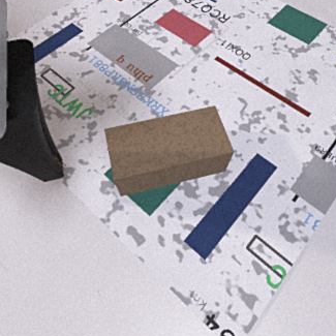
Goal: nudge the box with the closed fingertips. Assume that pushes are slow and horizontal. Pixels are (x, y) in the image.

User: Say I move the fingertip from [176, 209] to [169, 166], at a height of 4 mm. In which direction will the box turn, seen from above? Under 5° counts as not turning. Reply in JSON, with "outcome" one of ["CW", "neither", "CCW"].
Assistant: {"outcome": "neither"}
